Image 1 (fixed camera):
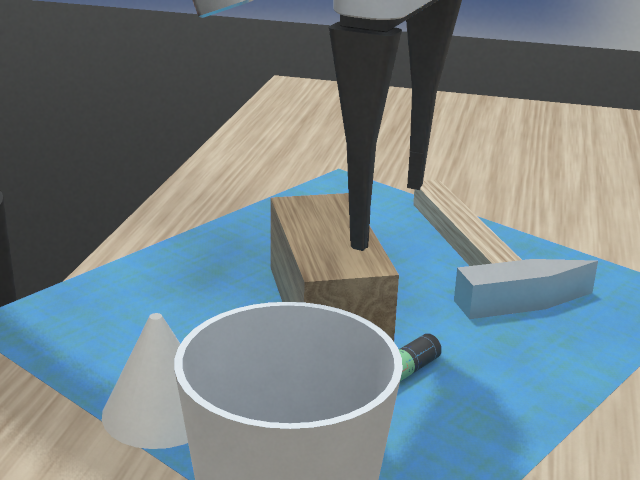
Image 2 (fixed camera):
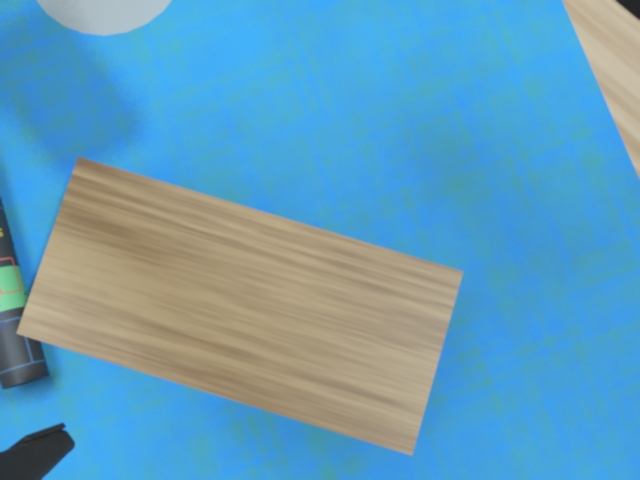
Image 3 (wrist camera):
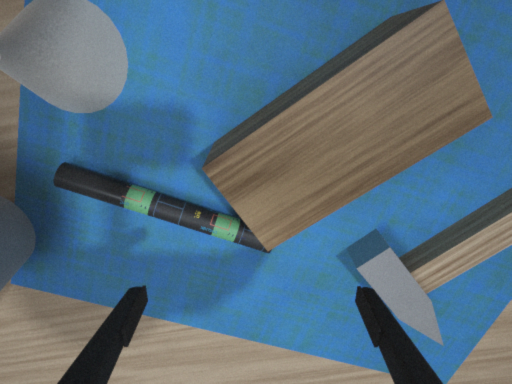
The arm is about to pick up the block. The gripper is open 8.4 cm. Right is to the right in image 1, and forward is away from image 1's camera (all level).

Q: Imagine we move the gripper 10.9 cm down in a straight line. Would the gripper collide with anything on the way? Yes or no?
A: Yes
